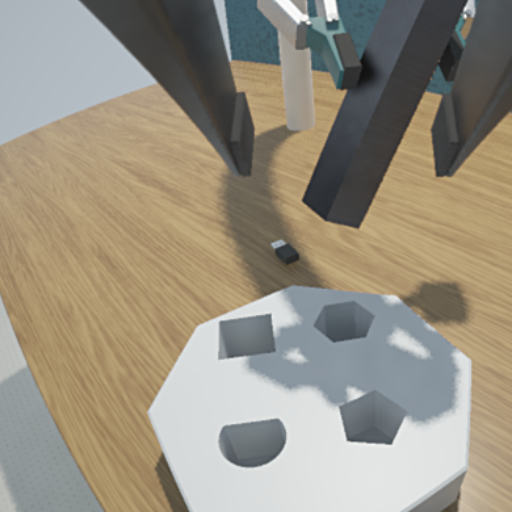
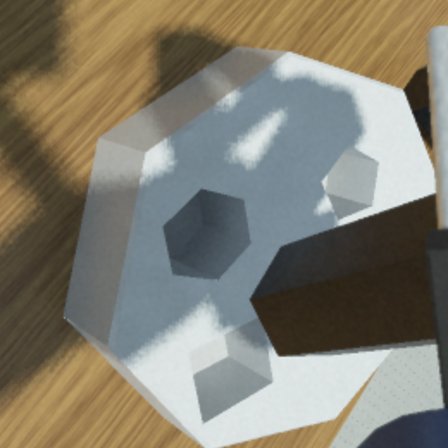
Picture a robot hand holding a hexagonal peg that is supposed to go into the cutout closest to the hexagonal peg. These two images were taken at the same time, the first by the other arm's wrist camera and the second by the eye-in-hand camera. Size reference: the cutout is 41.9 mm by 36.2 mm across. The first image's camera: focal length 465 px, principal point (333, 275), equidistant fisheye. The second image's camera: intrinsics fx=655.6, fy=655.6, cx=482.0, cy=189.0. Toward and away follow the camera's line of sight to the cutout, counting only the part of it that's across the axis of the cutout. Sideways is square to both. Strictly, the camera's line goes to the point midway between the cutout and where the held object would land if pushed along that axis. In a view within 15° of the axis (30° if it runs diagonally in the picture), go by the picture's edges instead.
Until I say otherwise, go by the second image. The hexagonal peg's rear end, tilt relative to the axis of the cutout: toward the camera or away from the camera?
toward
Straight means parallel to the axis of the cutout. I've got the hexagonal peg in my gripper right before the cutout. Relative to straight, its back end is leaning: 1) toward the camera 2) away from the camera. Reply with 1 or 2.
1
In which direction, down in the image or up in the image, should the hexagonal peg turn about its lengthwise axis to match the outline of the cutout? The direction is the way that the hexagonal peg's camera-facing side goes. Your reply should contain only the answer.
up
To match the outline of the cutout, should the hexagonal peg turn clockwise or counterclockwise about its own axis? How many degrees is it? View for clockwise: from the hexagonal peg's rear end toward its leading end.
clockwise, 4.4 deg
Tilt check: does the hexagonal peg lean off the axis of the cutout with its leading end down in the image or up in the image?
down
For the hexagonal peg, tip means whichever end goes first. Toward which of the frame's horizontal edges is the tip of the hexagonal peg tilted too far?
Toward the bottom edge
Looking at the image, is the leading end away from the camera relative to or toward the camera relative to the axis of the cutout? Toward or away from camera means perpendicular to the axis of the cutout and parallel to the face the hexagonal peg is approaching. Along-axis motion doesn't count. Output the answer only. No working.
toward
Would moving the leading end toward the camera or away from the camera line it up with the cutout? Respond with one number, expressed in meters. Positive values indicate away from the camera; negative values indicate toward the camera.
0.0078
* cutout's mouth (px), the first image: (344, 320)
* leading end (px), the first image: (334, 209)
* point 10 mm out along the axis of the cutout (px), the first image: (343, 309)
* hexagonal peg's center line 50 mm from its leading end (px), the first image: (368, 131)
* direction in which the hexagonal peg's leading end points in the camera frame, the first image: [-0.37, 0.78, 0.50]
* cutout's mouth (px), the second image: (209, 235)
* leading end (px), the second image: (307, 301)
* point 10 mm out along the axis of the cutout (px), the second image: (223, 241)
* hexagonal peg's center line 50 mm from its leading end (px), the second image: (399, 281)
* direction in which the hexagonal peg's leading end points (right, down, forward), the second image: [-0.70, 0.23, 0.67]
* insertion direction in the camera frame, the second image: [-0.79, -0.19, 0.58]
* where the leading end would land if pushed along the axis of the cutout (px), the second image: (184, 246)
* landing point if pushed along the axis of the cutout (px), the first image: (340, 309)
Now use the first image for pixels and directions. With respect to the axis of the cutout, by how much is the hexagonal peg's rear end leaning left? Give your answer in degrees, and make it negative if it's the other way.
-24.8
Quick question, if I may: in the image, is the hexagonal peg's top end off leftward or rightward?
It is off 24.8° rightward.
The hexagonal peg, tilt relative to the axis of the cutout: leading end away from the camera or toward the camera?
toward
